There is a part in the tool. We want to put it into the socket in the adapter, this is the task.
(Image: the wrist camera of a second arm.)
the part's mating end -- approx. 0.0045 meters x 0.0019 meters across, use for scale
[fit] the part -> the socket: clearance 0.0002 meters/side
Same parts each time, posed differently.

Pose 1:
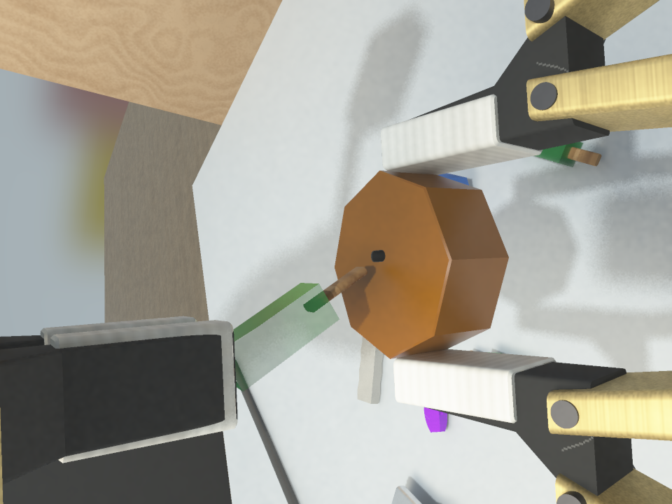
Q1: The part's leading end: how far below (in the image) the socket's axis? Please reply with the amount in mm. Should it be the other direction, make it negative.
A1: 3
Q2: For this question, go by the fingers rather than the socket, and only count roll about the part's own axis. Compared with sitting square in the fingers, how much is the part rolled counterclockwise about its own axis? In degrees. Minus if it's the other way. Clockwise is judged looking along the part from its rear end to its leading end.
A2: 2
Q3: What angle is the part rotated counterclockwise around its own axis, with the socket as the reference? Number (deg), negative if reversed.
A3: 0
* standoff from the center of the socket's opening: 4 mm

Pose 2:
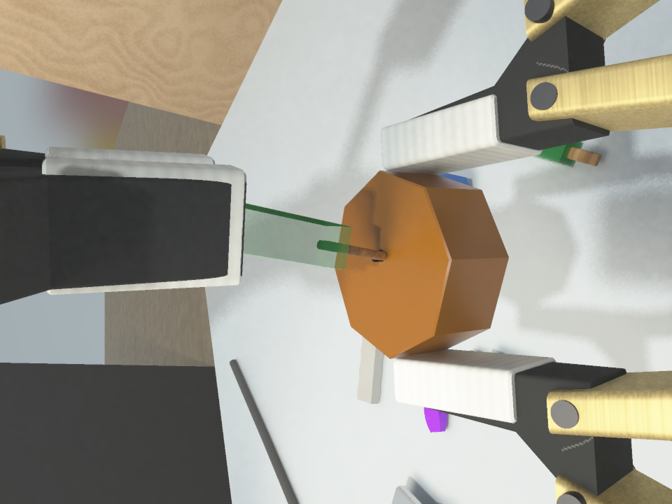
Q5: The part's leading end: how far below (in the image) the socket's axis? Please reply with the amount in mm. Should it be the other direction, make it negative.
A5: 0
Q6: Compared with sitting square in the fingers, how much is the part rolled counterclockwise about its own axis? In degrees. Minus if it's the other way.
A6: 12
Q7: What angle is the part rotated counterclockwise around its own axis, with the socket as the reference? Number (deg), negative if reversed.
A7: -7
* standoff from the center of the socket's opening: 1 mm

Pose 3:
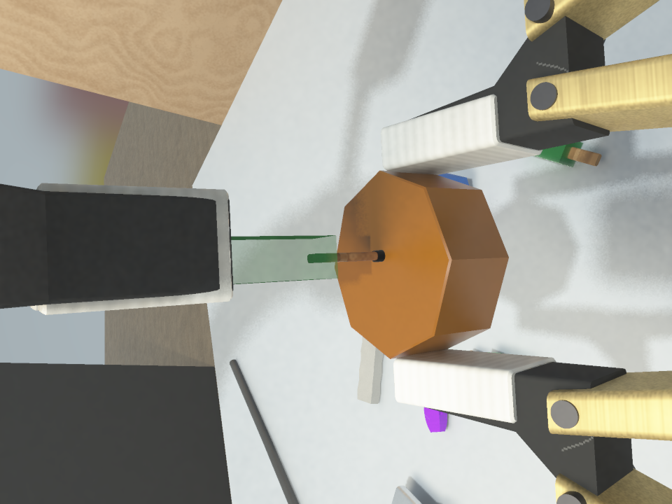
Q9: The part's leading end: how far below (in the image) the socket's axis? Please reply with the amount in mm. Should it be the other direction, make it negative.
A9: 0
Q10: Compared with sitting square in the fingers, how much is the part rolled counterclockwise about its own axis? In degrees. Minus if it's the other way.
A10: 0
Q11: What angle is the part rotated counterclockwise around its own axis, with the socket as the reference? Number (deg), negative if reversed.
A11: 0
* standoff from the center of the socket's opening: 2 mm

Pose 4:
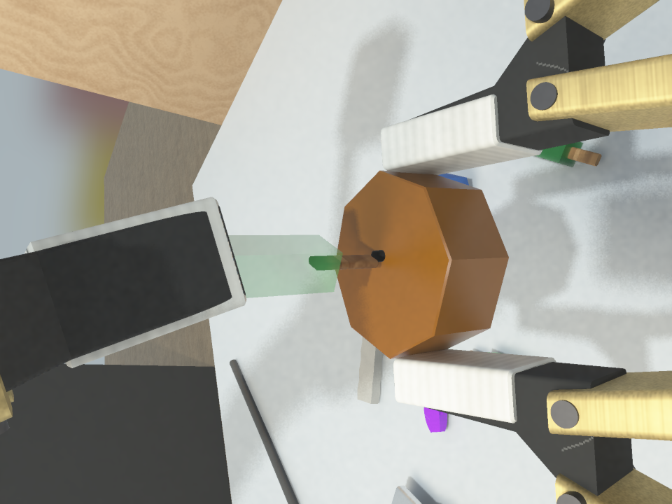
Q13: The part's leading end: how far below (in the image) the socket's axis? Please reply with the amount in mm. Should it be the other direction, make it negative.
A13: 1
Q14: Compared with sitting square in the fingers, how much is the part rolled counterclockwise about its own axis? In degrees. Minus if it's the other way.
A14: -27
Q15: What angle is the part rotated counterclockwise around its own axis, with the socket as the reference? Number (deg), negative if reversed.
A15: -27
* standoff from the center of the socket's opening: 2 mm

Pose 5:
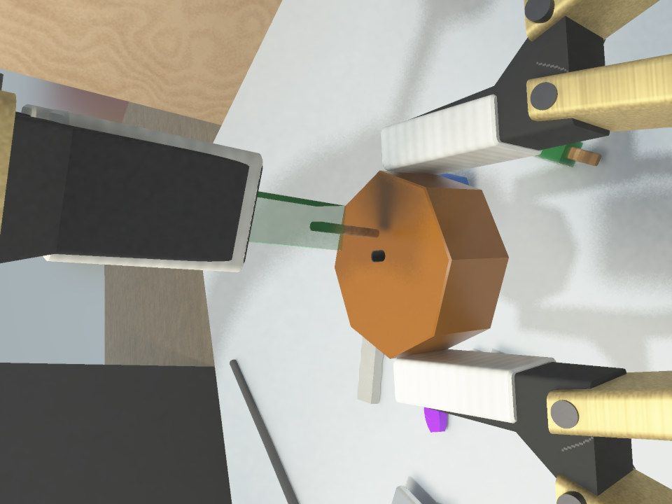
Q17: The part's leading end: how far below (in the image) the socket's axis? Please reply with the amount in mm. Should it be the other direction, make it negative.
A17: -5
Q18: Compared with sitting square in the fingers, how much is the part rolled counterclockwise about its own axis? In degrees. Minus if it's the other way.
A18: 11
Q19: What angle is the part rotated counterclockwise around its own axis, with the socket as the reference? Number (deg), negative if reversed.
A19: -6
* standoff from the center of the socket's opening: 3 mm

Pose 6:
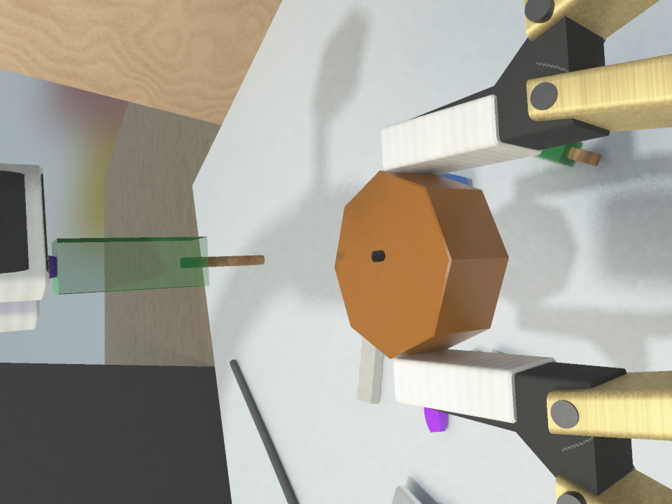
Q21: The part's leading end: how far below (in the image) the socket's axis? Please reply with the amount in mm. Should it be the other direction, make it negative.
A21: 0
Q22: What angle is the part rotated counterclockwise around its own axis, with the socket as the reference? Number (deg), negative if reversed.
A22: 0
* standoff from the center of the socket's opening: 28 mm

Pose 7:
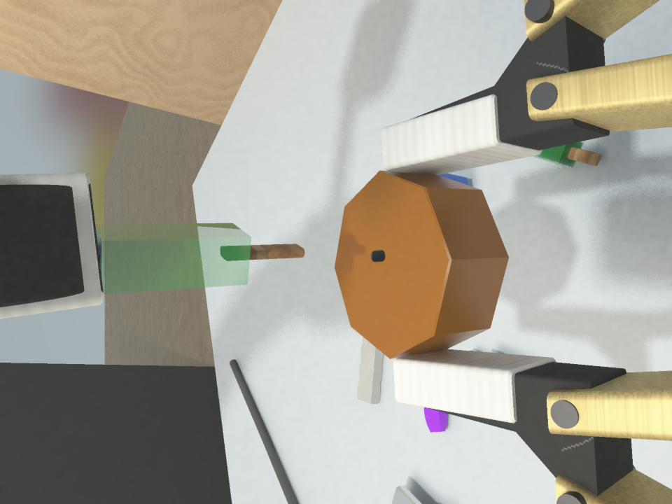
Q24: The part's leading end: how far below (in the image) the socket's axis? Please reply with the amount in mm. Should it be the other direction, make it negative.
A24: -2
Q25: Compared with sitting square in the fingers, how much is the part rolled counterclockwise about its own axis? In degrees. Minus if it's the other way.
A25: -20
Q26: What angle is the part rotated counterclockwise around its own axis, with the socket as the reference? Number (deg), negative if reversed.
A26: -20
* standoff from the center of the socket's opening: 23 mm

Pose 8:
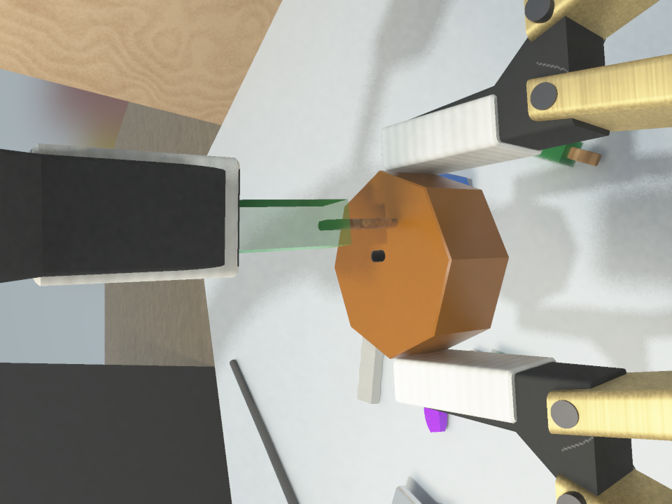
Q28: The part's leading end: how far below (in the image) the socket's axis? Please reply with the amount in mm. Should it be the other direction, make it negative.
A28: -7
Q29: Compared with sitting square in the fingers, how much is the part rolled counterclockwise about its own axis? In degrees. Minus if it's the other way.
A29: 9
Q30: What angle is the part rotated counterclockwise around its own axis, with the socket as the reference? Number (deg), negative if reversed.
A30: 1
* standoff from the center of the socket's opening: 3 mm
